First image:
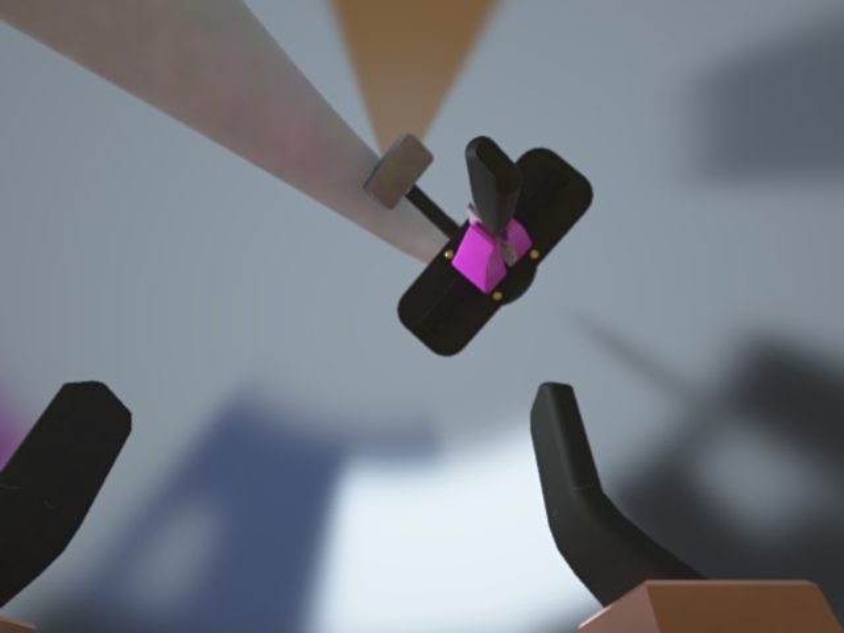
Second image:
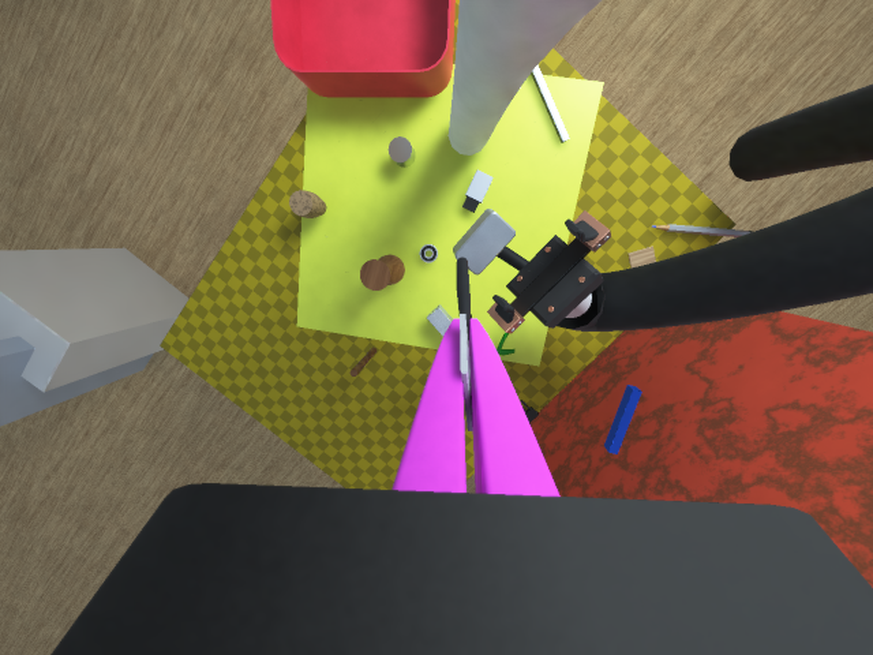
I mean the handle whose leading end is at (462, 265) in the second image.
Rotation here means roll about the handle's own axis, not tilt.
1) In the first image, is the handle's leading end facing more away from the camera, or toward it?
Toward
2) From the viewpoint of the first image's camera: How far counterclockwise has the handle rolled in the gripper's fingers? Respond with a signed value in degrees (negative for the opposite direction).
-7
